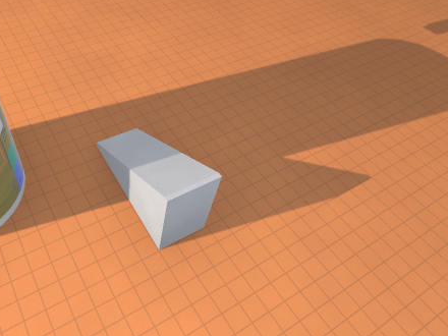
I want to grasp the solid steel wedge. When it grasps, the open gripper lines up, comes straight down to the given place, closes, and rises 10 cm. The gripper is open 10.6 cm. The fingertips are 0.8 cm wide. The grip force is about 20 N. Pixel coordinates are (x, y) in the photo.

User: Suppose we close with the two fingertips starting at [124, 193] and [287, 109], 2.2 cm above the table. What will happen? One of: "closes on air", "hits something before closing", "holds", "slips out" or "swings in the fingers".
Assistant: holds
